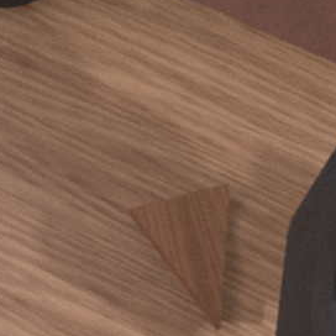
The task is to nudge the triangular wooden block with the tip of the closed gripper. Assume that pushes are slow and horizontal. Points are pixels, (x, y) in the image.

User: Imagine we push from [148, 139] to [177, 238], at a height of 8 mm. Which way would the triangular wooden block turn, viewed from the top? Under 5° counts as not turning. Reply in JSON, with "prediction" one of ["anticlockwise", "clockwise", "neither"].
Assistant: {"prediction": "anticlockwise"}
